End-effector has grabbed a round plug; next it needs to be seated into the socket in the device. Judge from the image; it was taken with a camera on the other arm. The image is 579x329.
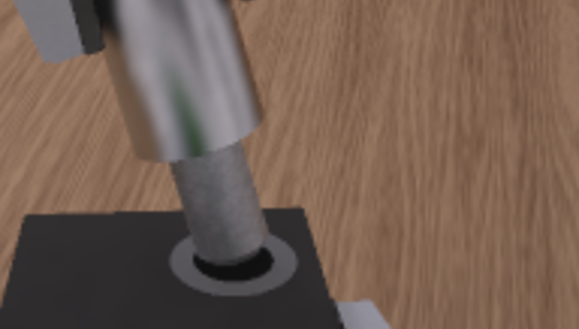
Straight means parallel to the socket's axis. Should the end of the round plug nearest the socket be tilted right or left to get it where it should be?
left
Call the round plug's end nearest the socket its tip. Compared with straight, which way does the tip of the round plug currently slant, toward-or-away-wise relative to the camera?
Toward the camera
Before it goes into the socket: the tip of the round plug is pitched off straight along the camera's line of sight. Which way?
Toward the lens
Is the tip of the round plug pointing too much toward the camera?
Yes
